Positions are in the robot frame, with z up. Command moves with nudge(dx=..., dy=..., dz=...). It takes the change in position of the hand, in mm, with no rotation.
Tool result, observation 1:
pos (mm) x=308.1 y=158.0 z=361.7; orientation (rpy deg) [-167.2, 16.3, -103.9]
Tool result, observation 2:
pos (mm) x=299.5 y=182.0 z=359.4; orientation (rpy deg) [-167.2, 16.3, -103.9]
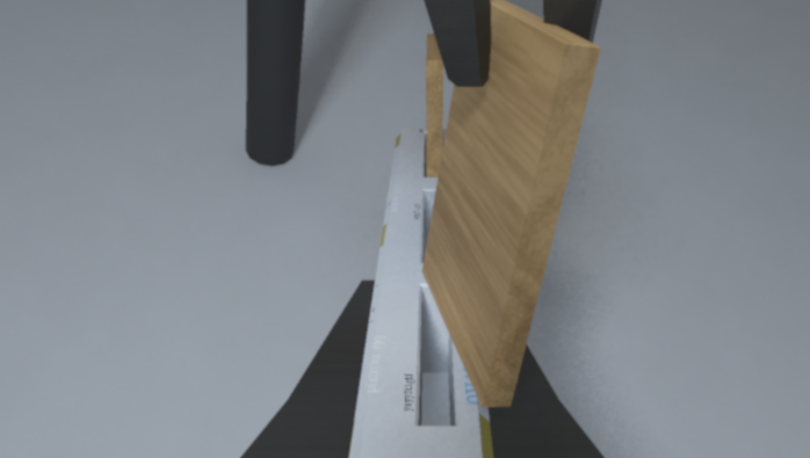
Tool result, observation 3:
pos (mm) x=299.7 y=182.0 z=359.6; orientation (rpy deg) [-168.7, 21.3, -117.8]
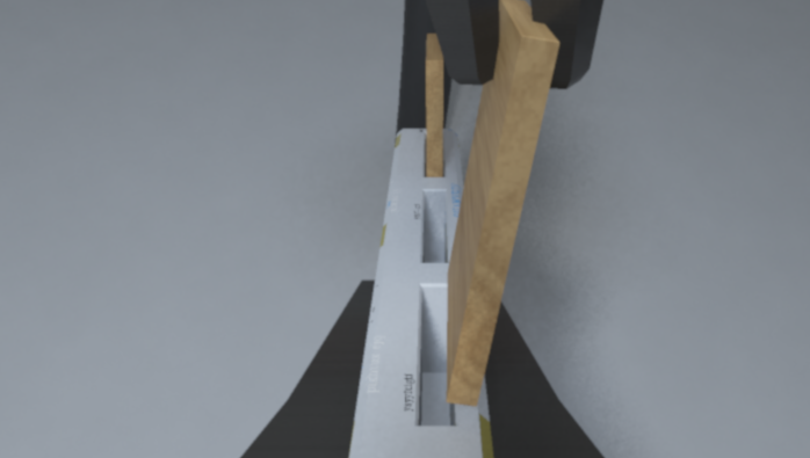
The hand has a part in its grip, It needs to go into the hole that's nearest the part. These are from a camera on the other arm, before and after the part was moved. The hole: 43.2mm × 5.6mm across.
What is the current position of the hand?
x=299.7 y=182.0 z=359.6
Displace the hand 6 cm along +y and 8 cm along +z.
nudge(dx=0.0, dy=60.0, dz=80.0)
